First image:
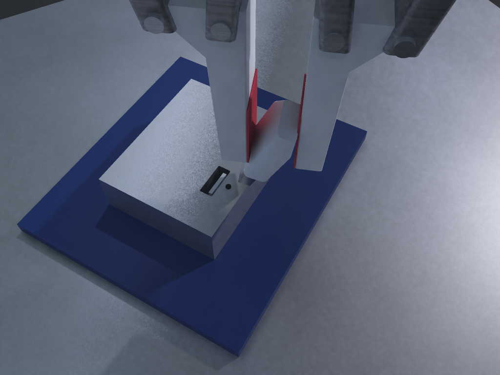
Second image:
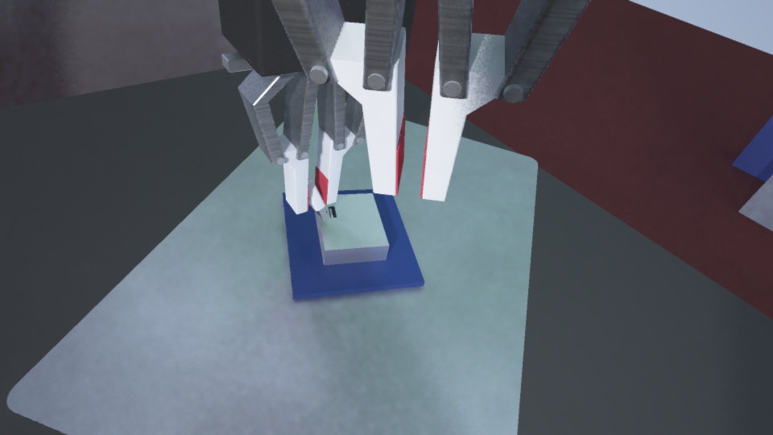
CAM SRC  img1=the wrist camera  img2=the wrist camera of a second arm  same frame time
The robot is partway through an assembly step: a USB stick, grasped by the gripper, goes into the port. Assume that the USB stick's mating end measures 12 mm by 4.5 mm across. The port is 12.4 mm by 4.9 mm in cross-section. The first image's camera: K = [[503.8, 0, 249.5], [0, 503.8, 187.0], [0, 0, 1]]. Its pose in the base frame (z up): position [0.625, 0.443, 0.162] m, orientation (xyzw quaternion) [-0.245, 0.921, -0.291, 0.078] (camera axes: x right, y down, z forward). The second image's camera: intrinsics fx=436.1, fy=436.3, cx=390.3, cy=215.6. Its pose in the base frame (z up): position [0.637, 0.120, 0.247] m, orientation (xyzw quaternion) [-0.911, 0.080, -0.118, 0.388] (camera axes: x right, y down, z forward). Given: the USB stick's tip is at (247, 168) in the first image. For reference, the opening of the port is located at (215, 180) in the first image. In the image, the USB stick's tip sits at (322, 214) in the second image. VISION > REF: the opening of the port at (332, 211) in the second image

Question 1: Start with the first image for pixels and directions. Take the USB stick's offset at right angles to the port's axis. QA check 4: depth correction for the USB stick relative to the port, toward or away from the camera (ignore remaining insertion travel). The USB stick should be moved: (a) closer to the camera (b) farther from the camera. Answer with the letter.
a
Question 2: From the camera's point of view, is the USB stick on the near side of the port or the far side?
The far side.
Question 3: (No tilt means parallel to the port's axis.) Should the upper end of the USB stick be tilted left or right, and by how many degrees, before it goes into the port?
Left, 18 degrees
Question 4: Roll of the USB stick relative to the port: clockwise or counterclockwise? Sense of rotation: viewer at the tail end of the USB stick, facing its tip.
Counterclockwise
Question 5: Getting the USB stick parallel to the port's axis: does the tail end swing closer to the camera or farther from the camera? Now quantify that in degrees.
16 deg farther
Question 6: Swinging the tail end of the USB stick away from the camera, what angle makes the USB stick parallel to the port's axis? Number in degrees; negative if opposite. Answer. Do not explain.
16
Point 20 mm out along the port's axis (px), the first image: (211, 143)
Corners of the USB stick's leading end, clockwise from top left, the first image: (244, 151), (256, 155), (250, 186), (237, 182)
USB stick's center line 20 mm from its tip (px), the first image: (268, 145)
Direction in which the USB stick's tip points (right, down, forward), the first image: [-0.32, 0.33, 0.89]
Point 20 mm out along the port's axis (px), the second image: (334, 191)
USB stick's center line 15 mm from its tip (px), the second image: (314, 200)
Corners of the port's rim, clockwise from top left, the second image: (328, 206), (334, 206), (336, 217), (330, 217)
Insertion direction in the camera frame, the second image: [-0.15, 0.73, 0.67]
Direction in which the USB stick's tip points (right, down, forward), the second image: [0.26, 0.67, 0.69]
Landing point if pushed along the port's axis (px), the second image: (322, 219)
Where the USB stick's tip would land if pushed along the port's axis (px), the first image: (247, 176)
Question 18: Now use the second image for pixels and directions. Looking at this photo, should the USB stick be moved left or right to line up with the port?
It should be moved right.
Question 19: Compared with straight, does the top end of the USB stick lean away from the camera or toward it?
toward
